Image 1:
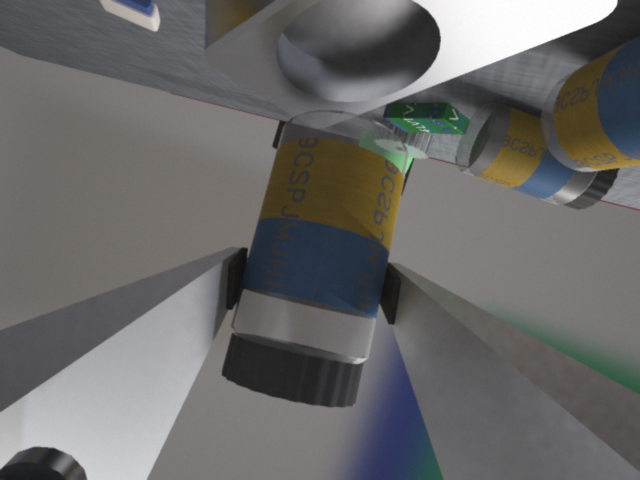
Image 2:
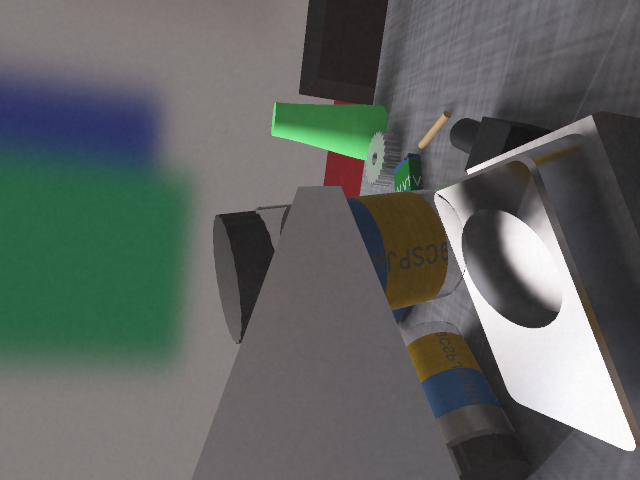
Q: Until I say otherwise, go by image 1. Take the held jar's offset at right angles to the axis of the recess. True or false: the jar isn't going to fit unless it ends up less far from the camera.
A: True

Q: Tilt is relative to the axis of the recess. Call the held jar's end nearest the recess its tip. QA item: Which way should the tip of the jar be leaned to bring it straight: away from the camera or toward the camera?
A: The tip should be leaned 2° toward the camera.

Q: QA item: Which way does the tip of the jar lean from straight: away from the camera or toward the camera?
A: The tip leans 2° away from the camera.

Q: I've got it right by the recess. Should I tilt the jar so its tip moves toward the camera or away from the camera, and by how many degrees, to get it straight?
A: Tip toward the camera, 2°

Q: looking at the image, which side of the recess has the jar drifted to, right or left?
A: left

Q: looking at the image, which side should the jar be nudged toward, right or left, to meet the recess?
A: right

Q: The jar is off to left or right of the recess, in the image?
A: Left

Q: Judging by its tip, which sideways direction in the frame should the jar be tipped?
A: Left
